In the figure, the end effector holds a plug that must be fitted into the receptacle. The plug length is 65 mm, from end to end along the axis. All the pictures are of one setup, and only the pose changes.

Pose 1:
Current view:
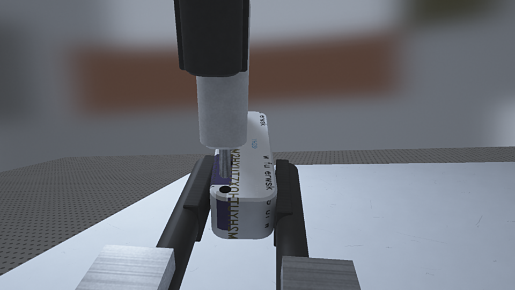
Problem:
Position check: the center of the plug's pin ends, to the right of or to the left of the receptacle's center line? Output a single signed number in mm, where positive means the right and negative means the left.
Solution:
0.0

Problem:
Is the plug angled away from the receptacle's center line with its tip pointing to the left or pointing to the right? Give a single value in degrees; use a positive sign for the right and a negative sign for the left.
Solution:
0

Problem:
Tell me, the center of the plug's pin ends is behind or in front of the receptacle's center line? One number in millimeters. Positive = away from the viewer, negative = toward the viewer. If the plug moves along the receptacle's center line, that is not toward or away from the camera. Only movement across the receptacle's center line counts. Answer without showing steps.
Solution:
0.0

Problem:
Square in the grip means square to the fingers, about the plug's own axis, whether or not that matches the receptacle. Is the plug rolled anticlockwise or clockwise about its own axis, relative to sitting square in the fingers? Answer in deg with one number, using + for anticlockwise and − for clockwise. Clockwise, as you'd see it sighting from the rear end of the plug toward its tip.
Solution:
0

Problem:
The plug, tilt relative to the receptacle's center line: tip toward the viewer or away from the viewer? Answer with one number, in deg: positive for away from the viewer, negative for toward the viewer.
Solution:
0
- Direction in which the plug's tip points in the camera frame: [-0.04, 0.86, 0.51]

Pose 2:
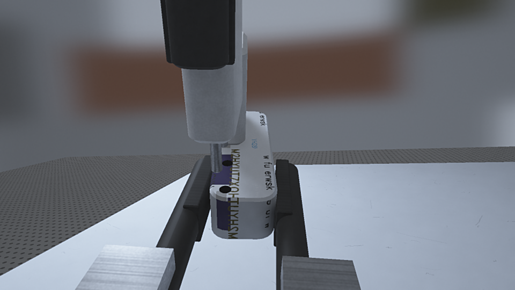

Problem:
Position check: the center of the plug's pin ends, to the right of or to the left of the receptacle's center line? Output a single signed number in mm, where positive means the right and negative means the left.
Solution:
-2.5

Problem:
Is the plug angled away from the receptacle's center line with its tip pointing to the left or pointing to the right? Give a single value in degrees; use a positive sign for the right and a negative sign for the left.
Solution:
1

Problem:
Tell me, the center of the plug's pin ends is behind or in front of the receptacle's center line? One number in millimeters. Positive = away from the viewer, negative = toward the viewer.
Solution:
1.6

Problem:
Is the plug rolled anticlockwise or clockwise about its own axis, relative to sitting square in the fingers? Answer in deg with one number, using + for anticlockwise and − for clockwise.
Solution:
-4

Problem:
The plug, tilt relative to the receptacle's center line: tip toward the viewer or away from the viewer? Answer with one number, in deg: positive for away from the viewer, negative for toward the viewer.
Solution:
0
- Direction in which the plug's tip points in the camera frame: [-0.02, 0.86, 0.51]

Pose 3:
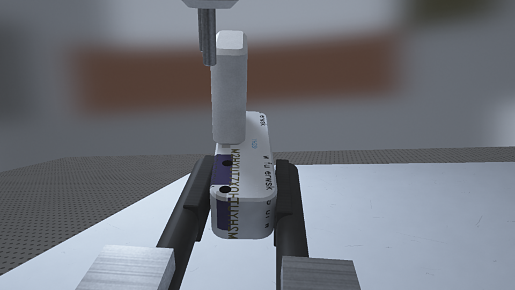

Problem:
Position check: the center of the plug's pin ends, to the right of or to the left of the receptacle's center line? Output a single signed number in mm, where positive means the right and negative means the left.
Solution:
-6.2

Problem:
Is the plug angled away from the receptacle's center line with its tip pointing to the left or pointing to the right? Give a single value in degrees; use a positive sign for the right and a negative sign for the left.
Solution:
0

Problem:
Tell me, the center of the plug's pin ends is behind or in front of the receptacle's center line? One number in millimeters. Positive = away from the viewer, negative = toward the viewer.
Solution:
-0.5

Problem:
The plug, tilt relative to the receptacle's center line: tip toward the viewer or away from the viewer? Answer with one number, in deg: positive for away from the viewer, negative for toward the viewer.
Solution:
-2
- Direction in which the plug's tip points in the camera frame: [-0.04, 0.88, 0.48]

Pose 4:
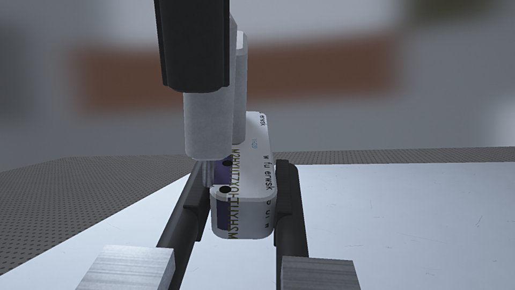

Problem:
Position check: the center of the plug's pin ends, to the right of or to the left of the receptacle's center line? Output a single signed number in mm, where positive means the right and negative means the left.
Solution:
-8.1

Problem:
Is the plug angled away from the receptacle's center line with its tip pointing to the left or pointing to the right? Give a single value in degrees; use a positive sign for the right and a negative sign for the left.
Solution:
-2

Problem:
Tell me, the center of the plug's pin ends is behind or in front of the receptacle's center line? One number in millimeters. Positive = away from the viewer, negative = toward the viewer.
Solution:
1.1

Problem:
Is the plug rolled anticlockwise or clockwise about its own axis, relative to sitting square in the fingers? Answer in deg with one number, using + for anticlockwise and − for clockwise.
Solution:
5

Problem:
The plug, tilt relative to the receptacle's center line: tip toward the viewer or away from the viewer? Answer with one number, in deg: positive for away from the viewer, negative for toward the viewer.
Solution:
0
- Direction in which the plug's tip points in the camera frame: [-0.08, 0.86, 0.51]

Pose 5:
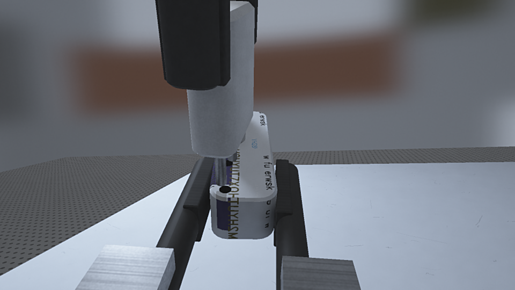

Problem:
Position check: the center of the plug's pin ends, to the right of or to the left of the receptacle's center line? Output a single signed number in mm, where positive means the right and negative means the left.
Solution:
0.4

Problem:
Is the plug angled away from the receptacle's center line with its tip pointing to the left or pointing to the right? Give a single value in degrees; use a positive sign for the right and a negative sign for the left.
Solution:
1

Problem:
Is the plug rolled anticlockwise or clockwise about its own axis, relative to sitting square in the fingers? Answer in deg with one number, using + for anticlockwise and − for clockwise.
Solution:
-1

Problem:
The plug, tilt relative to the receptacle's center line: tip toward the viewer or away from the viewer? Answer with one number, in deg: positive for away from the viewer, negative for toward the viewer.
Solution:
-2
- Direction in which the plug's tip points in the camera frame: [-0.02, 0.87, 0.48]

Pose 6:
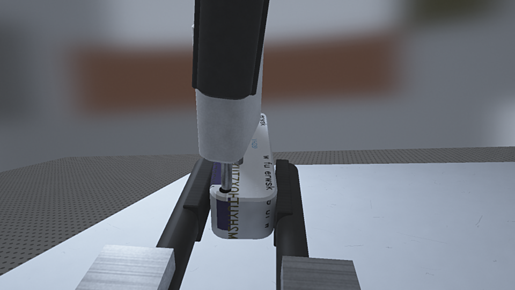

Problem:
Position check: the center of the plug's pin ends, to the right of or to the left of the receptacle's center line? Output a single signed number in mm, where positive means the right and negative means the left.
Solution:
2.8

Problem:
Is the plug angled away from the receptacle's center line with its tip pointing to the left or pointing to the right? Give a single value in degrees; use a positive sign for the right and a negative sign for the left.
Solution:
0

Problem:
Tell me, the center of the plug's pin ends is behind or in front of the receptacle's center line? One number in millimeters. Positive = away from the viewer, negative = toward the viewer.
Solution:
0.0

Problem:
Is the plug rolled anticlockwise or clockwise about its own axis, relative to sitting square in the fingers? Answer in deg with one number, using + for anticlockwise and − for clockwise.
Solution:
-13

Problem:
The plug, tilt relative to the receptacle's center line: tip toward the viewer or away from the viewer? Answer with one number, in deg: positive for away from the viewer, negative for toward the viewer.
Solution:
-1
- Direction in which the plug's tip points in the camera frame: [-0.04, 0.87, 0.49]

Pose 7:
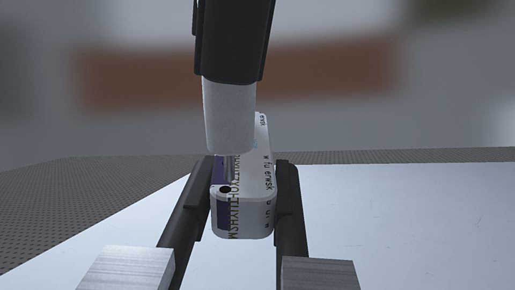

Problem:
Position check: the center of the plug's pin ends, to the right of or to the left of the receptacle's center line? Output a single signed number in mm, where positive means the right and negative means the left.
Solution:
0.3

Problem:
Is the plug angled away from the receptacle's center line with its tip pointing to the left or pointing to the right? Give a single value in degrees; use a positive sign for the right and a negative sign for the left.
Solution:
0

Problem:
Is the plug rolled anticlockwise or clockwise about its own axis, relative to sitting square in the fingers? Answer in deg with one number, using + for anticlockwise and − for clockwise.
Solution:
0

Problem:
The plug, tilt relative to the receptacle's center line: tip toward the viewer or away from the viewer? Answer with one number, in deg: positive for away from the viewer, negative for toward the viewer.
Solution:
2
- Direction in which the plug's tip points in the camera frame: [-0.04, 0.84, 0.55]

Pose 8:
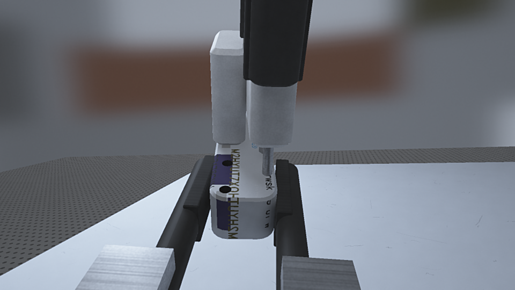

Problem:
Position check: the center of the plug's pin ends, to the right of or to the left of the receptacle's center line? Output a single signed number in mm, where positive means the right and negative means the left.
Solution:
16.9

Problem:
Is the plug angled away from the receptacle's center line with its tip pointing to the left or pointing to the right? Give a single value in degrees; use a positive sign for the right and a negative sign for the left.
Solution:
1

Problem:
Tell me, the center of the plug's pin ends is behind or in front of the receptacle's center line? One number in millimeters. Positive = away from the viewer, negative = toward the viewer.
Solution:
7.9

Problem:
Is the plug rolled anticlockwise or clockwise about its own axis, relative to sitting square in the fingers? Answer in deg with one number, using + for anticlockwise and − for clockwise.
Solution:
0

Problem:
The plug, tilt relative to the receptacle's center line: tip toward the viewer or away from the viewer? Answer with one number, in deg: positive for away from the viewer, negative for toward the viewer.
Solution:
-3
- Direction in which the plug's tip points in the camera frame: [-0.03, 0.88, 0.48]
